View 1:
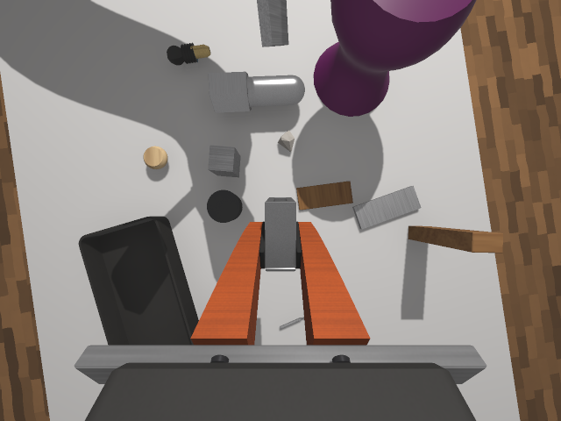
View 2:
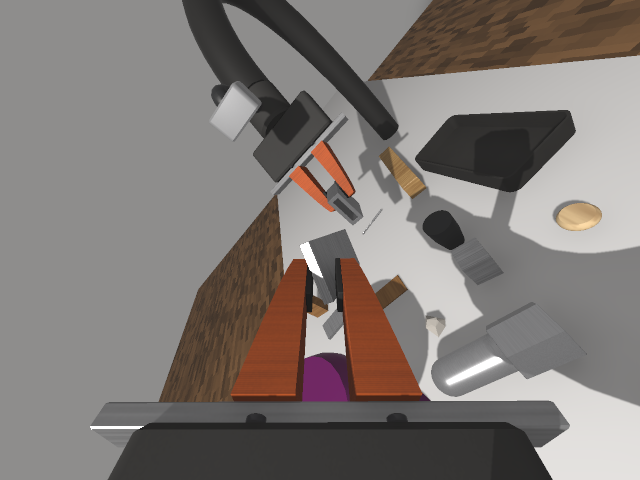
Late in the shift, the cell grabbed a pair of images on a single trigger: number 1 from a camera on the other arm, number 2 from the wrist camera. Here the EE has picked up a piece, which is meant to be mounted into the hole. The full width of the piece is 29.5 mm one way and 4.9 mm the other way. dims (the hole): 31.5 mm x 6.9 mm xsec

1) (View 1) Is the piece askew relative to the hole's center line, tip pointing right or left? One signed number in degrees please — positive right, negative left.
5.5
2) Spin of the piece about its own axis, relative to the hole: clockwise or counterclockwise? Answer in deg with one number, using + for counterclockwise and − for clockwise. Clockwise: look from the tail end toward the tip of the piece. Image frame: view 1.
-17.8
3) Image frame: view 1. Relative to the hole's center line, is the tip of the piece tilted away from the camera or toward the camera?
away
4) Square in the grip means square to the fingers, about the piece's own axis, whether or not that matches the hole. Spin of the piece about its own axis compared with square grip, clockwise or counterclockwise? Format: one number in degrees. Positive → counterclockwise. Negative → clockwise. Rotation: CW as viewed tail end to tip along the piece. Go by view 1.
23.1
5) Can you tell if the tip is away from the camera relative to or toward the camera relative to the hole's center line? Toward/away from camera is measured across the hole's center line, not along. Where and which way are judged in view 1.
toward
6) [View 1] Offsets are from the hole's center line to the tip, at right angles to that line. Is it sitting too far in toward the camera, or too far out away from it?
Too far in toward the camera
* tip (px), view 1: (276, 45)
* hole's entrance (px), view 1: (280, 199)
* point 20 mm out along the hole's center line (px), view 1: (280, 163)
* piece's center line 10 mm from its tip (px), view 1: (274, 18)
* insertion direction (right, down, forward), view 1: [0.00, 0.99, 0.12]
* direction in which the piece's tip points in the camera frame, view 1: [0.09, 0.78, 0.61]
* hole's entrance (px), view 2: (345, 210)
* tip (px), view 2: (349, 247)
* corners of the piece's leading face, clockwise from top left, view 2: (339, 231), (345, 228), (360, 264), (354, 266)
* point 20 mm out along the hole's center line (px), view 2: (347, 219)
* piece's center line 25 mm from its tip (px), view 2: (342, 253)
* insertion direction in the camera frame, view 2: [0.01, -0.55, 0.83]
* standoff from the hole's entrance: 76.4 mm
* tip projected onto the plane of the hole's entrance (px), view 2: (342, 205)
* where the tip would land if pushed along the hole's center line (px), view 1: (277, 199)
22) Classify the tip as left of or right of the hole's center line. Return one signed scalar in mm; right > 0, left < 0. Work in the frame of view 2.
-2.5
